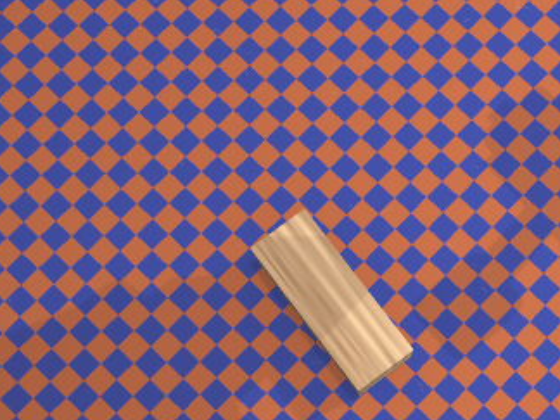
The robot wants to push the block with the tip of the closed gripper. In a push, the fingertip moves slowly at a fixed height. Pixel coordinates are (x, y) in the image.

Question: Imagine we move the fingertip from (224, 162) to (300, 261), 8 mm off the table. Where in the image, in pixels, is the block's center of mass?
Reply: (332, 303)

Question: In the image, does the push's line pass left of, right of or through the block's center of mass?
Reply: Through it

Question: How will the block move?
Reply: It slides along with almost no turn.
